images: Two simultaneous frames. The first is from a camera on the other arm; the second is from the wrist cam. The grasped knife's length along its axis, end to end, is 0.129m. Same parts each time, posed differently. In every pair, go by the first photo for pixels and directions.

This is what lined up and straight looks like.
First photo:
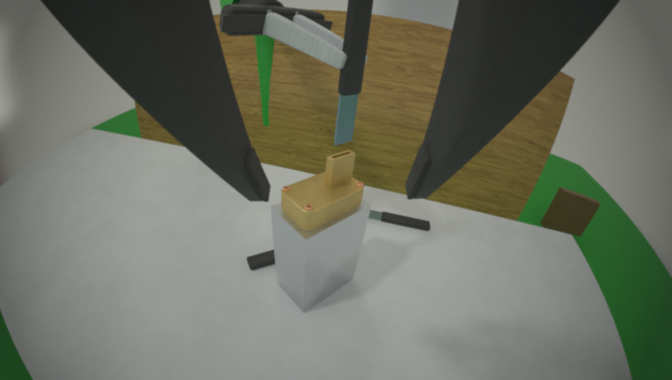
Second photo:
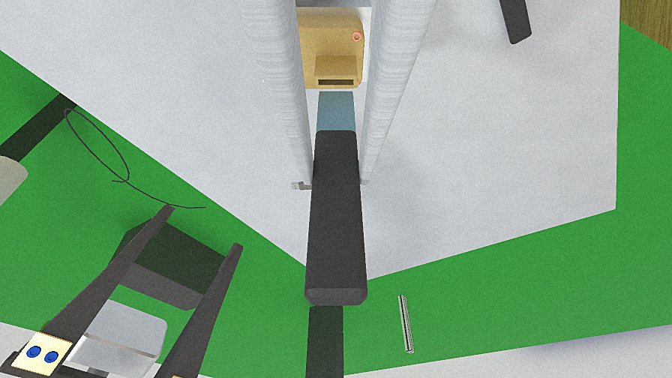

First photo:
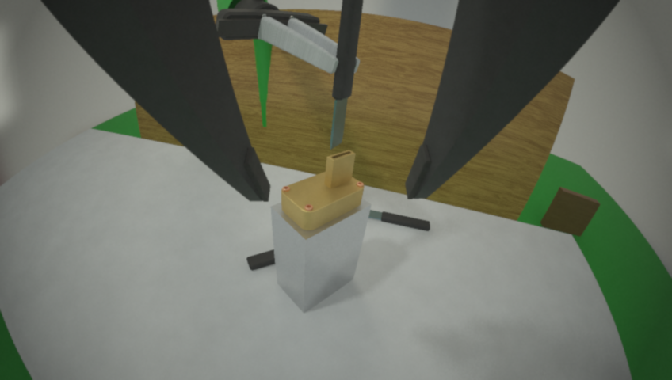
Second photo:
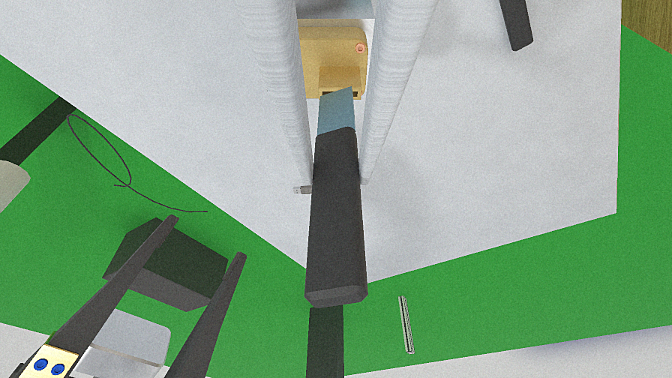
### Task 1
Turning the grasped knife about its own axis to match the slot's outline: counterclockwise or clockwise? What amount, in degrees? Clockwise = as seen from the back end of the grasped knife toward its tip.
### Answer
19 degrees clockwise
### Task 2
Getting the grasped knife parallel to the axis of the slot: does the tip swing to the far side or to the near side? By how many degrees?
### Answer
0 degrees
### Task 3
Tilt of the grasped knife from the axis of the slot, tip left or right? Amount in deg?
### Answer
0 degrees
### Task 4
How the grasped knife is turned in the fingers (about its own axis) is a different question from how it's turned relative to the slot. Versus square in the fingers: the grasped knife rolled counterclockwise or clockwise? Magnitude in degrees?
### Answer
19 degrees counterclockwise
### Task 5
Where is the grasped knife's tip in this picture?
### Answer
(336, 145)
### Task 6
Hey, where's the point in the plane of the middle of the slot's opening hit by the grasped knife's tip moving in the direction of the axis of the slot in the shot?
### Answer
(335, 152)

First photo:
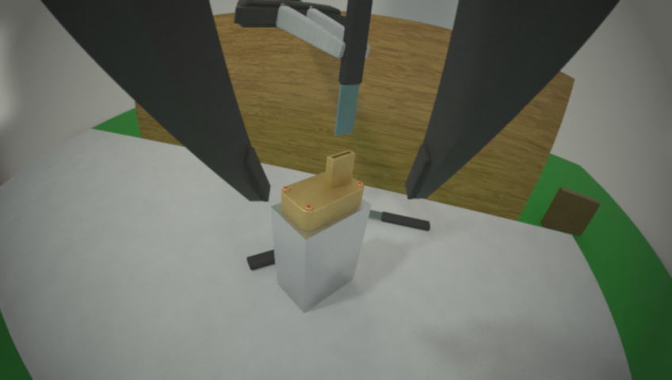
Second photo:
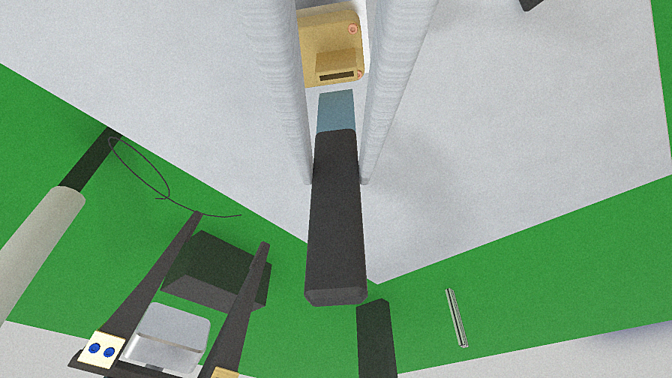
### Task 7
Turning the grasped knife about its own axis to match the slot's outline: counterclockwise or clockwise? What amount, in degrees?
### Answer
0 degrees
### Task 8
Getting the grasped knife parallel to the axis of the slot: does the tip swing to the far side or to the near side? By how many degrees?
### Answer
0 degrees
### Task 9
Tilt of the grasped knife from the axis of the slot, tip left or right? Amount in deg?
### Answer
0 degrees
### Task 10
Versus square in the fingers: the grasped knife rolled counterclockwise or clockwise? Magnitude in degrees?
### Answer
9 degrees counterclockwise
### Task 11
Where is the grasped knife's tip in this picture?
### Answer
(343, 133)
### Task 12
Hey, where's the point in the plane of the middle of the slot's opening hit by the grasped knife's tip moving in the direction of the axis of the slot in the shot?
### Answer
(341, 154)

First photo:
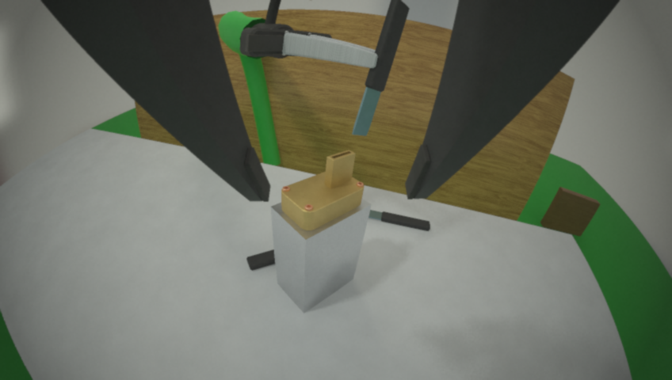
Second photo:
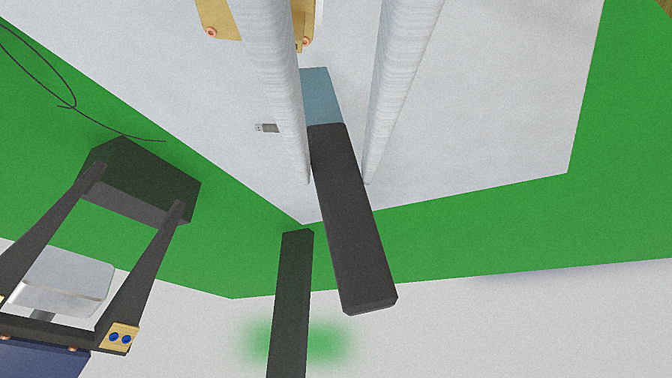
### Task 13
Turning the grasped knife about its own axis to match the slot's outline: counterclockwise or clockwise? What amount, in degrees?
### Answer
0 degrees
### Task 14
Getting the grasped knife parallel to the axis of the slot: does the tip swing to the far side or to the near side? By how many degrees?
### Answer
11 degrees to the far side
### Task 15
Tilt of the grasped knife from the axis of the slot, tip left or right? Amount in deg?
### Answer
9 degrees left
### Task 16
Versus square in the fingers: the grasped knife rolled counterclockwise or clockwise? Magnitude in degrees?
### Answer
6 degrees clockwise
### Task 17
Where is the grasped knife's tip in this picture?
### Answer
(359, 135)
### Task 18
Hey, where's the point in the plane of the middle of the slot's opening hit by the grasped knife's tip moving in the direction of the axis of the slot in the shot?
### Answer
(357, 150)
